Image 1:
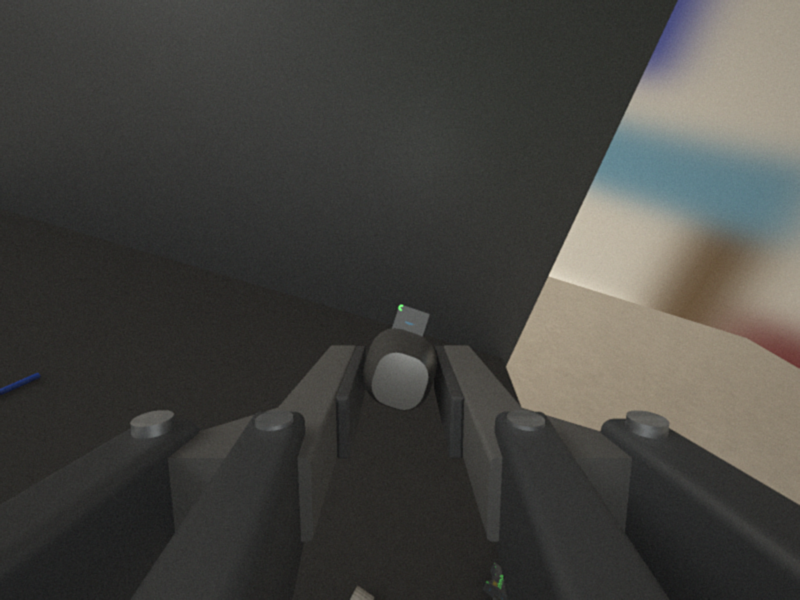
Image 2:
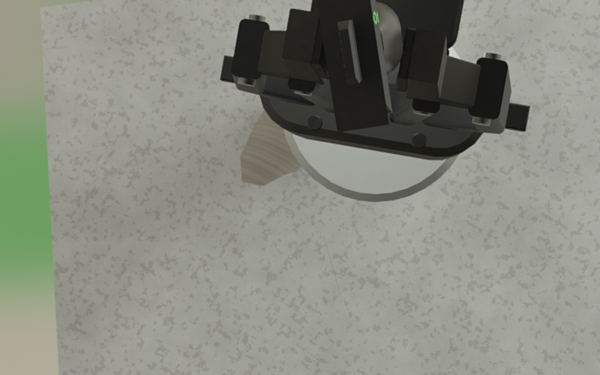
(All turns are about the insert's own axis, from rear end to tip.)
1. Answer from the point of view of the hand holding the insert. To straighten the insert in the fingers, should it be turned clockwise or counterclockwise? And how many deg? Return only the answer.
Counterclockwise, 18.2 deg
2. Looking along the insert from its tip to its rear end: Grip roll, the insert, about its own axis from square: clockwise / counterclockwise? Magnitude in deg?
Counterclockwise, 18.2 deg
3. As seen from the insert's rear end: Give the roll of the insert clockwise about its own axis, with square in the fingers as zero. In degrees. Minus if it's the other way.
+18.2
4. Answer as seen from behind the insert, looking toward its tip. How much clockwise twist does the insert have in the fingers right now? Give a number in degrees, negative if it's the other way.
+18.2
